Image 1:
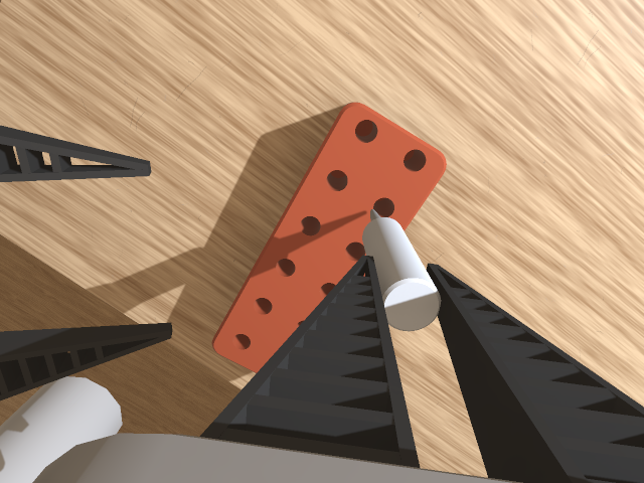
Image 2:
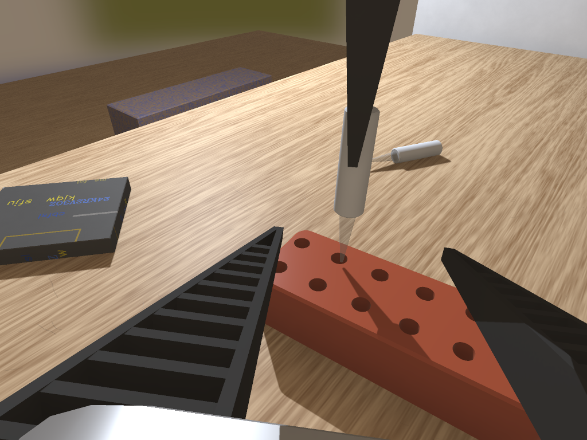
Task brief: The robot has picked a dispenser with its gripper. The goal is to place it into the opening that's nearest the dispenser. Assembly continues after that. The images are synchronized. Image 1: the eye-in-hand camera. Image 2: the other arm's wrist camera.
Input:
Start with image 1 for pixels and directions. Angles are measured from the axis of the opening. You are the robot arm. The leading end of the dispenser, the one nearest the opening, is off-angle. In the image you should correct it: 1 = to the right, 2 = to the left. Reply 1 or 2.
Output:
1
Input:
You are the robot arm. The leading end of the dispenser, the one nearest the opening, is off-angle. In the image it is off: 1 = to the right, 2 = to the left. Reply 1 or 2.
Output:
2
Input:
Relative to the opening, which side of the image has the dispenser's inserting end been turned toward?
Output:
Left
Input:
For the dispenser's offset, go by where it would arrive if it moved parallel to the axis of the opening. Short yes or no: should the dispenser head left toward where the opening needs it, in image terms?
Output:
No
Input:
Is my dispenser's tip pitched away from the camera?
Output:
No.
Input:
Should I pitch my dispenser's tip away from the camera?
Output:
Yes.
